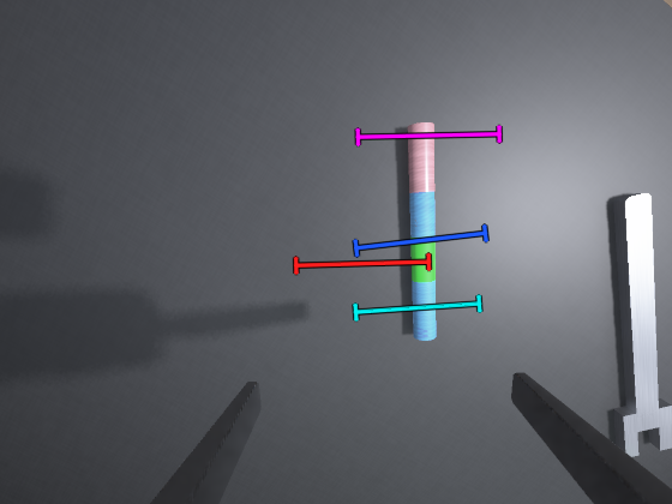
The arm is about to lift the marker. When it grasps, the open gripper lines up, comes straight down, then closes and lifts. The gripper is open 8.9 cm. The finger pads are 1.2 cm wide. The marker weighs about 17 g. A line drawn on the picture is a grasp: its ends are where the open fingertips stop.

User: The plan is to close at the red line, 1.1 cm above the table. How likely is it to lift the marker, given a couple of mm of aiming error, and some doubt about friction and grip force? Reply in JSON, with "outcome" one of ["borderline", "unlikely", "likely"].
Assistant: {"outcome": "unlikely"}
